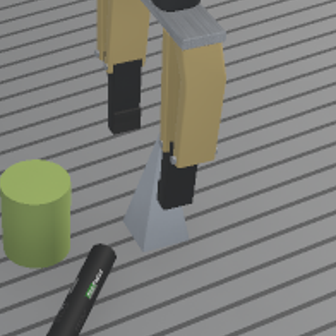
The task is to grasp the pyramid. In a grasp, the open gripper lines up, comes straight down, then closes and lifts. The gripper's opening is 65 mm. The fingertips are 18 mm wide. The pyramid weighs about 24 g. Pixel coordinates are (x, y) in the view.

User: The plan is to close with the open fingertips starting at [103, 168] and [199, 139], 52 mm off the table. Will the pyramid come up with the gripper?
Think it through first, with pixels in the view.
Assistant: Way in: clear.
The fingers overlap it by 19 mm from their tips.
Width at the pads: 11 mm
Once gripped, the pads press on it about 10° from head-on.
Weight: about 24 g
Center of mass: [157, 205], 4 mm horizontally from the middle of where it's gripped
The pads can hold that.
Answer: Yes.
